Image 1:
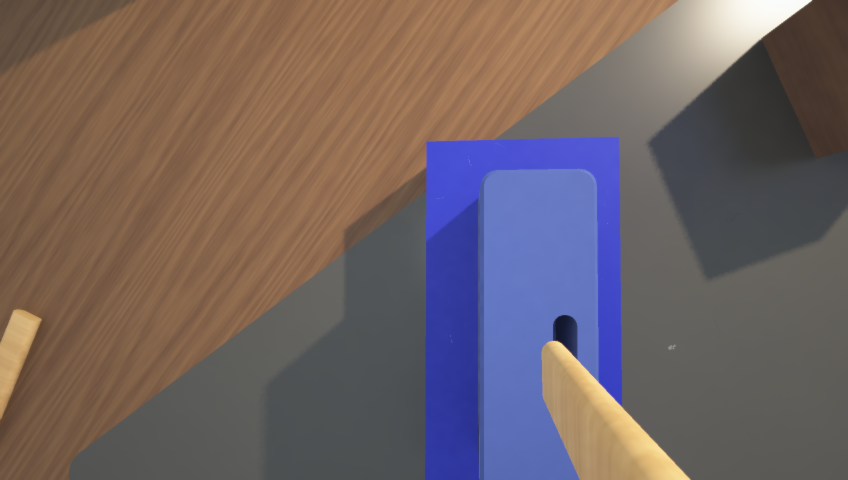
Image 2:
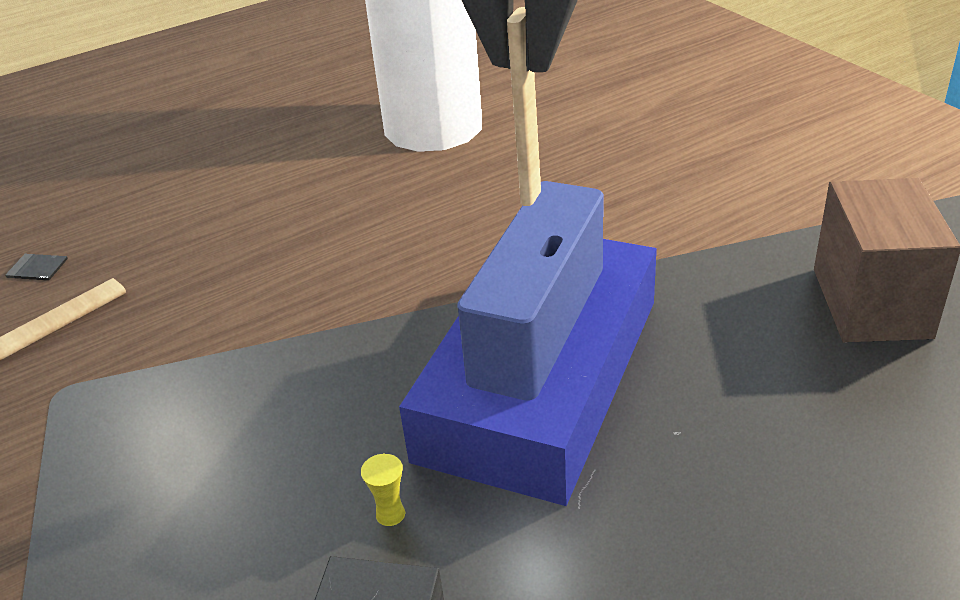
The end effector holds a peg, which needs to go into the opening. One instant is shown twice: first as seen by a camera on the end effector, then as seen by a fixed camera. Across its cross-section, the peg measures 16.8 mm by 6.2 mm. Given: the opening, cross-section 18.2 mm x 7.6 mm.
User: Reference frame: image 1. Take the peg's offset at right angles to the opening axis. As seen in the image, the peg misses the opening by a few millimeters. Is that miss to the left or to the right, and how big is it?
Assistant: To the left, 9 mm
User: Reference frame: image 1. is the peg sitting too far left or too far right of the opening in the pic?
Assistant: too far left
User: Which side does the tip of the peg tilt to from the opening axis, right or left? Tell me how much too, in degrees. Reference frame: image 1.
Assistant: Right, 1°
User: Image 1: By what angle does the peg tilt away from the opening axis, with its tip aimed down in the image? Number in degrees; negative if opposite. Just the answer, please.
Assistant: 0
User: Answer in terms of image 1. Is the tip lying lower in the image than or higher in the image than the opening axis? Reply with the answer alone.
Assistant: Lower
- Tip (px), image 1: (554, 374)
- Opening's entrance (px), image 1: (565, 343)
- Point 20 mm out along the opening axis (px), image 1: (581, 358)
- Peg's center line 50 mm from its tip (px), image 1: (616, 470)
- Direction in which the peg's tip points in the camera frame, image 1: [0.13, 0.04, 0.99]
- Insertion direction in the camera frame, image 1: [0.11, 0.03, 0.99]
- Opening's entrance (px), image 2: (551, 246)
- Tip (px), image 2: (530, 196)
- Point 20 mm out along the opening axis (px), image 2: (550, 211)
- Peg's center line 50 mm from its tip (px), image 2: (524, 100)
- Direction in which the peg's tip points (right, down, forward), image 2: [0.09, 0.78, 0.62]
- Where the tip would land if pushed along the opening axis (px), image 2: (533, 245)
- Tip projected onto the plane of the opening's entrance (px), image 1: (537, 349)
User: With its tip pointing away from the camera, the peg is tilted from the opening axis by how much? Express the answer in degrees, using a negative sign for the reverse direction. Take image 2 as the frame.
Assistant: -1
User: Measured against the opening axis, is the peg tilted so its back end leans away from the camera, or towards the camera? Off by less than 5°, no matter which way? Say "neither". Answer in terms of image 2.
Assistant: neither
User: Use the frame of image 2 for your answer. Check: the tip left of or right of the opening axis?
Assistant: Left
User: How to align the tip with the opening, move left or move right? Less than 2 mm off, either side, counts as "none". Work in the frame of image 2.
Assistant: Right
